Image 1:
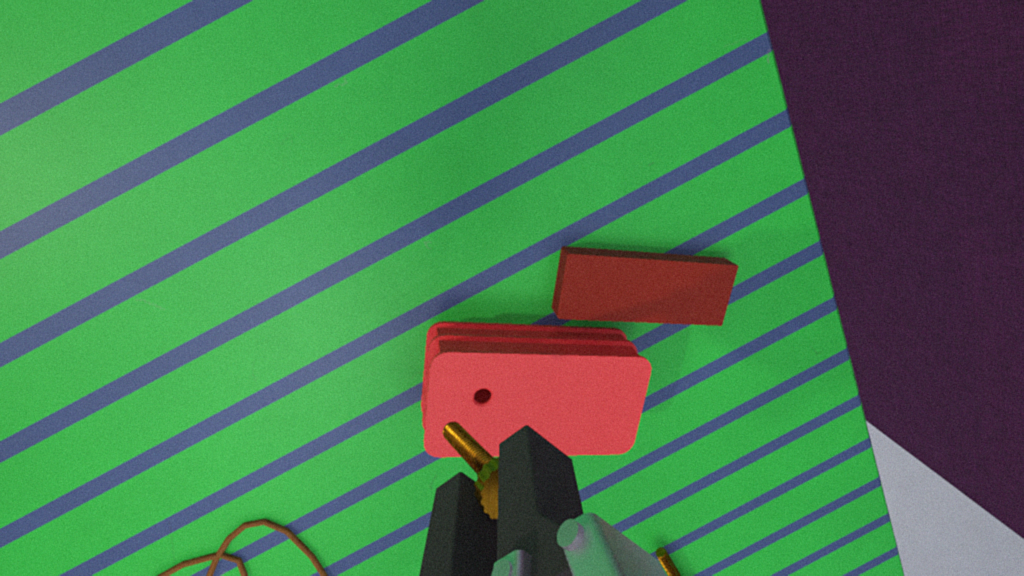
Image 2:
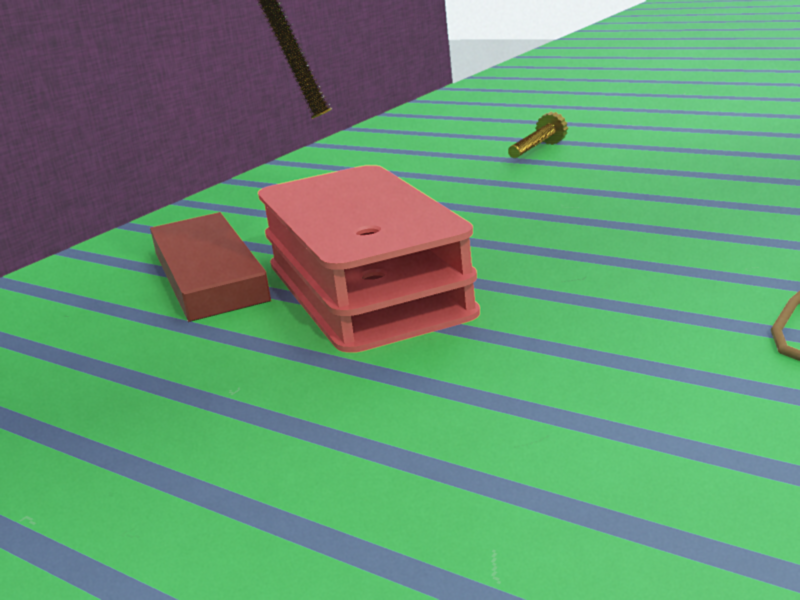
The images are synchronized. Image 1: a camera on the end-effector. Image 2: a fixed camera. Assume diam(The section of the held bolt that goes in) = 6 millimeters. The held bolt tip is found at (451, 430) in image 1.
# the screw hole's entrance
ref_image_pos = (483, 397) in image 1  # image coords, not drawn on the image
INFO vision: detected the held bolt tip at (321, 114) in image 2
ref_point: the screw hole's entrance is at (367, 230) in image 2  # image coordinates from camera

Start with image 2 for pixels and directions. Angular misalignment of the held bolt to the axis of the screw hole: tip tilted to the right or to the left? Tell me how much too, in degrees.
right, 17°
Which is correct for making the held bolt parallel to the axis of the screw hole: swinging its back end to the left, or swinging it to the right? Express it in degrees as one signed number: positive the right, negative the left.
17
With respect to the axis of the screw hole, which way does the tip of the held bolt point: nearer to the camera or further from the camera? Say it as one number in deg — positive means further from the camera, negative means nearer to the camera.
-9
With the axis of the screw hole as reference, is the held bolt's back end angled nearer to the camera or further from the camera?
further
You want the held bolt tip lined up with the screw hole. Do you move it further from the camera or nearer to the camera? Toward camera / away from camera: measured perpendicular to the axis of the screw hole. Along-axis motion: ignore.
further
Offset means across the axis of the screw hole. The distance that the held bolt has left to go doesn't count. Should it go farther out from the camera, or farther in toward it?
Farther out from the camera, 19.4 mm.
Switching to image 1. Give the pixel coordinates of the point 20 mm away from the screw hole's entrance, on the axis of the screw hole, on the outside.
(491, 428)
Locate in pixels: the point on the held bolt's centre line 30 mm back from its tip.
(492, 472)
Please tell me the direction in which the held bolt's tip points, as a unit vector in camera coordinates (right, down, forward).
[-0.43, -0.12, 0.90]
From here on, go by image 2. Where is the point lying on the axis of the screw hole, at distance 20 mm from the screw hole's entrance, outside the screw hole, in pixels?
(358, 163)
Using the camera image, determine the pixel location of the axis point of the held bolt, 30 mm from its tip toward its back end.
(268, 2)
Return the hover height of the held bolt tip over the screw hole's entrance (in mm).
39.5 mm
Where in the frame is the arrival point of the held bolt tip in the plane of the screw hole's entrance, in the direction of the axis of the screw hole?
(342, 257)
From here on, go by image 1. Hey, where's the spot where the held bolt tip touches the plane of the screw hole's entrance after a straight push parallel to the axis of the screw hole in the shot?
(441, 365)
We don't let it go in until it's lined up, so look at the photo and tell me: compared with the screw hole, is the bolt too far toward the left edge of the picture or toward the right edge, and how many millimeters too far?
Toward the left edge, 12.3 mm
